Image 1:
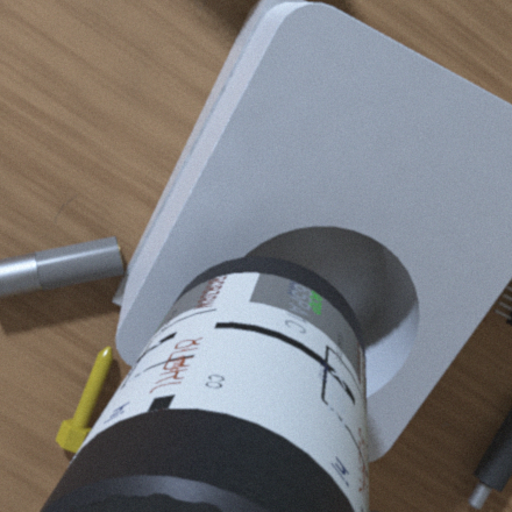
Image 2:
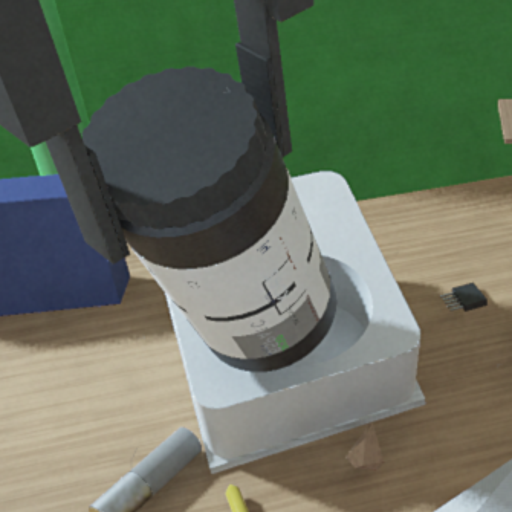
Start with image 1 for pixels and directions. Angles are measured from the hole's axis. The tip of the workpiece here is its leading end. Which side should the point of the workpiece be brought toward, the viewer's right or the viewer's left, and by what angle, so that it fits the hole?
The viewer's left, 13°

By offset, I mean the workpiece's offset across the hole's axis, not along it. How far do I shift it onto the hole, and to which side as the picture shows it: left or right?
17 mm to the right

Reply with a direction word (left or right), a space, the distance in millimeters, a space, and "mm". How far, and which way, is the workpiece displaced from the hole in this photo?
left 17 mm

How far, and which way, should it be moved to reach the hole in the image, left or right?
17 mm right

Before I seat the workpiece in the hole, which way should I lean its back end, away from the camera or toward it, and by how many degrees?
Away from the camera, by 6 degrees.

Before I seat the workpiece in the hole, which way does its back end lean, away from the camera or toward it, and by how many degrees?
Toward the camera, by 6 degrees.
